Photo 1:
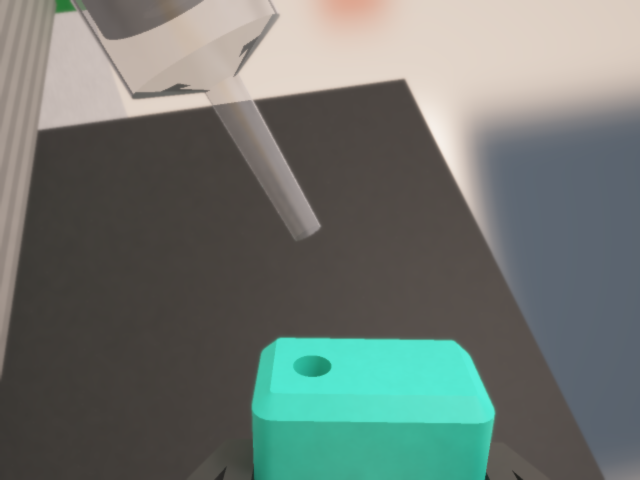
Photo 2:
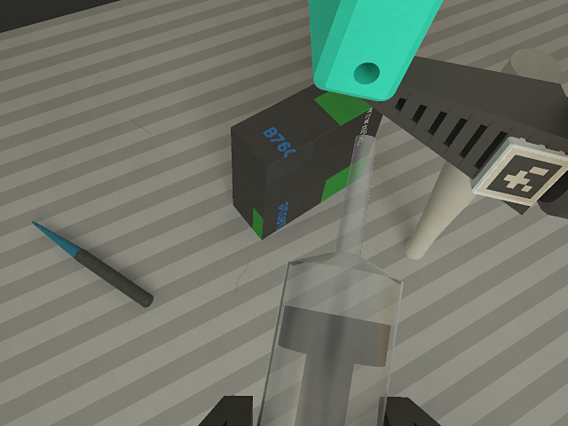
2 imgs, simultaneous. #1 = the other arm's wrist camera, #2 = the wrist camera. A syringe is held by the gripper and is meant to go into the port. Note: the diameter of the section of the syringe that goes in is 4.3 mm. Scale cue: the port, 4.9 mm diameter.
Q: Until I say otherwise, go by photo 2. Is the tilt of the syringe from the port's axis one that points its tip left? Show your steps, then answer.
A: Tip at x=366, y=138
30 mm back along its center line: x=336, y=321
If it were straight, that would be at x=390, y=300
The difference has a component of 63.1 px left
At about 7.13 px/mm, that's 63.1 / 7.13 = 8.8 mm
Its tail end leans asin(8.8 / 30) = 17° that way, so its tip points right
=> No
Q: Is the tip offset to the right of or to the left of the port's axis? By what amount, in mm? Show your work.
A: Tip at x=366, y=138, port at x=366, y=73
Gap along the axis ≈ 17.2 mm
Pushed straight in, it lands at x=356, y=75
Its miss has a component of 10.1 px left
Scale that way ≈ 5.47 px/mm
Offset = 10.1 / 5.47 = 1.8 mm
=> Left, 1.8 mm
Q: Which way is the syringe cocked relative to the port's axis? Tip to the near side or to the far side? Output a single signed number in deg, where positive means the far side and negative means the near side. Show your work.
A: If it were straight, the syringe would be seen about 44° from end-on
It's seen about 70° from end-on
Its tail end leans 70 - 44 = 26° to the far side, so its tip points to the near side
=> -26
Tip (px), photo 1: x=307, y=232
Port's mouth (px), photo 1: x=312, y=365
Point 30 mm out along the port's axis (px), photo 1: x=315, y=126
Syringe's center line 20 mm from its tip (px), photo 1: x=218, y=78
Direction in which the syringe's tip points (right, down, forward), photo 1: [0.48, 0.84, 0.25]
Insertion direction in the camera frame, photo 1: [-0.02, 0.94, 0.35]
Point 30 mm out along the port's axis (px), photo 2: x=387, y=196
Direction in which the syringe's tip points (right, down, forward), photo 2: [0.18, -0.97, 0.18]
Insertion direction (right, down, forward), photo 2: [0.00, -0.78, 0.62]
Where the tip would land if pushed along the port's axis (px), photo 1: x=306, y=358
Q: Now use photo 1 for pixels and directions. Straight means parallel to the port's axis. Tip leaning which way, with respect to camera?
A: Toward the camera.
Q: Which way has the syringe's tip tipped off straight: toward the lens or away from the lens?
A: Toward the lens, by 5°.
